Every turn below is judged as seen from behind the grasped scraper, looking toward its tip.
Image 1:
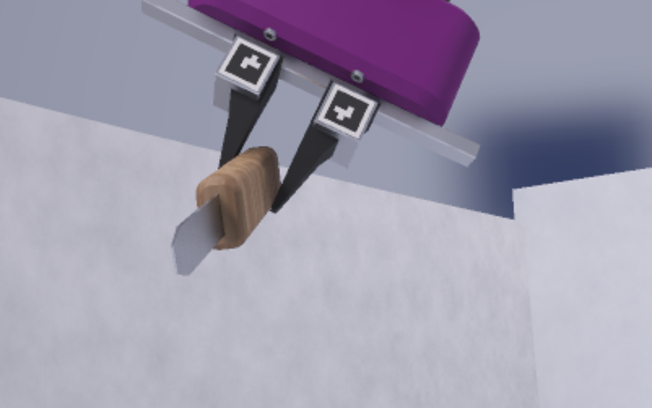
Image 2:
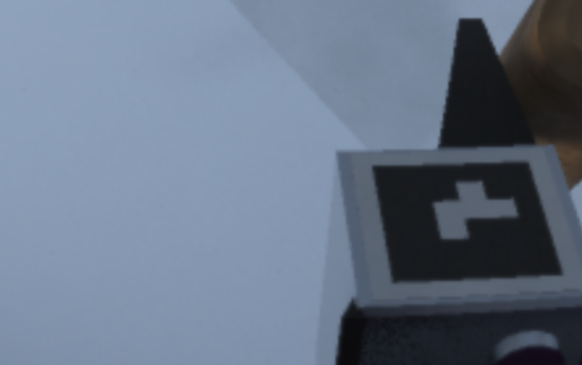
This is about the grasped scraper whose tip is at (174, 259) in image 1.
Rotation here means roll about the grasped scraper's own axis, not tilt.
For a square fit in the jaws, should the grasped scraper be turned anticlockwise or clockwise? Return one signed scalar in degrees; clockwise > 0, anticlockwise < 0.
-31
